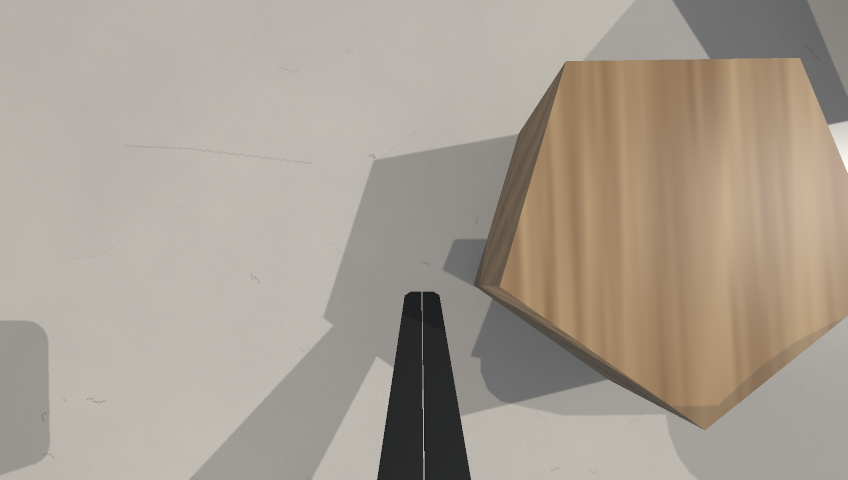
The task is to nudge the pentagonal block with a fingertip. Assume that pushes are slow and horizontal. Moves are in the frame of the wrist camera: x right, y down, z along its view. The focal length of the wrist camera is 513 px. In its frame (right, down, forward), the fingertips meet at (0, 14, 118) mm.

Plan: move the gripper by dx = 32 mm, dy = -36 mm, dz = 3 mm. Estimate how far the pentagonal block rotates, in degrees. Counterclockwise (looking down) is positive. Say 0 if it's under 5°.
-33

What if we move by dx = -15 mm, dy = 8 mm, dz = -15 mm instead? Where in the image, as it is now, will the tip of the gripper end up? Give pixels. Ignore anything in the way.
(344, 349)
